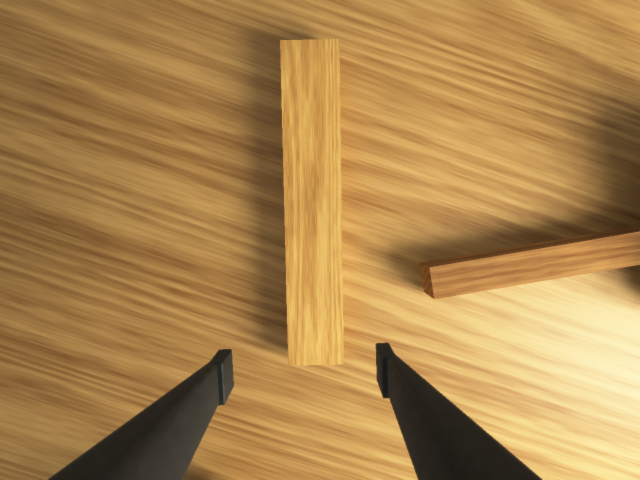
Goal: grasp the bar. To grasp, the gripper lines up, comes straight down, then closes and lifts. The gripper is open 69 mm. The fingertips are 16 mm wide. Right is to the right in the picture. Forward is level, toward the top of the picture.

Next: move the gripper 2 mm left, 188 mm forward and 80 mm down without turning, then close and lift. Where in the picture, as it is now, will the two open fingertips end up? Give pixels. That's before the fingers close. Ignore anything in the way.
[255, 50] and [355, 46]

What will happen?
It's held firmly, and lifts cleanly.
